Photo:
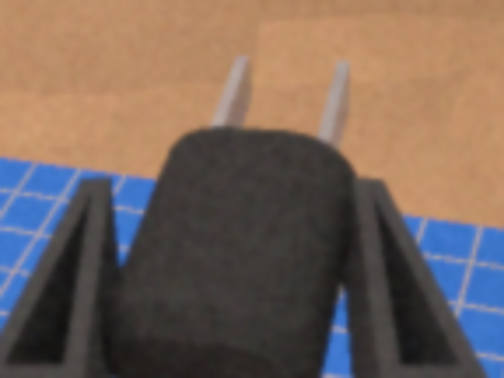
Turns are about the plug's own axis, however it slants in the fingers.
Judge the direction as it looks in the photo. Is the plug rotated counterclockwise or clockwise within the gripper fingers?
Counterclockwise
